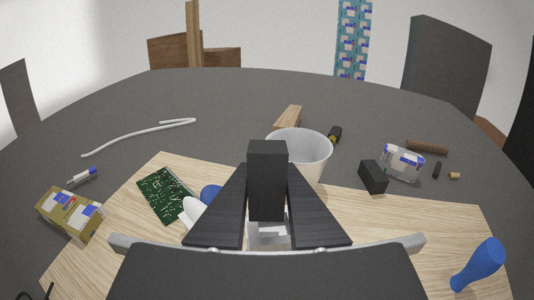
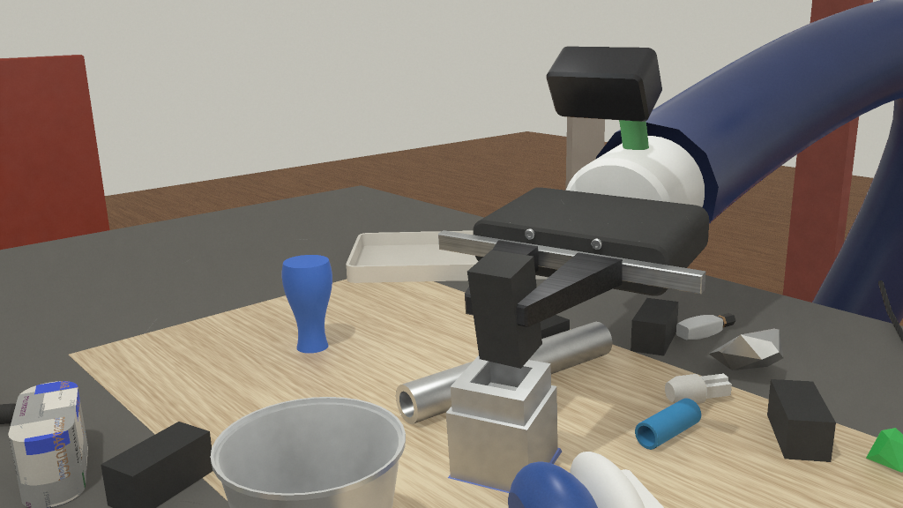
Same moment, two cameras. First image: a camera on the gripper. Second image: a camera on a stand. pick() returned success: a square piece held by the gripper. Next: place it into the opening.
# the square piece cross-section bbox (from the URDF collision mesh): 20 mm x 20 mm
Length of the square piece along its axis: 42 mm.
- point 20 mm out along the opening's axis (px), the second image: (499, 333)
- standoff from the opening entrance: 12.4 mm

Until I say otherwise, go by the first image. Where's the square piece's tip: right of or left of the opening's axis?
left

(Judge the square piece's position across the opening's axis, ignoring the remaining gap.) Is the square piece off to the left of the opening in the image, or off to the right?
It's off to the left.
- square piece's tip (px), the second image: (511, 351)

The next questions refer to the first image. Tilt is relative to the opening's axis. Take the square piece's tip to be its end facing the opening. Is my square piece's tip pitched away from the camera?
No.

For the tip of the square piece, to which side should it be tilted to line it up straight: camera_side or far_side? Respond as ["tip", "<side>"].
["tip", "far_side"]
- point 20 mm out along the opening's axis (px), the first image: (274, 201)
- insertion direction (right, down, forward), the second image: [0.06, 0.93, 0.36]
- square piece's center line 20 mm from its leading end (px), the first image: (266, 183)
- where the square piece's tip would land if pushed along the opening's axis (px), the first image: (266, 224)
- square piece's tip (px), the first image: (266, 211)
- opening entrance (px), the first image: (273, 223)
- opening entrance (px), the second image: (501, 374)

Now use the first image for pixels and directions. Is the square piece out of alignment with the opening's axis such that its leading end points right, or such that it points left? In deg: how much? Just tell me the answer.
1° left

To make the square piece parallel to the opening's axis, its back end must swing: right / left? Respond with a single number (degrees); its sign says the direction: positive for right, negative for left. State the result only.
-1

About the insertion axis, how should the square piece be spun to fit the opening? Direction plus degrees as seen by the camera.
CCW 7°

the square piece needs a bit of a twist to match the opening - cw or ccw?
ccw
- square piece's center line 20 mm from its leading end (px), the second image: (506, 311)
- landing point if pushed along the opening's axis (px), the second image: (512, 376)
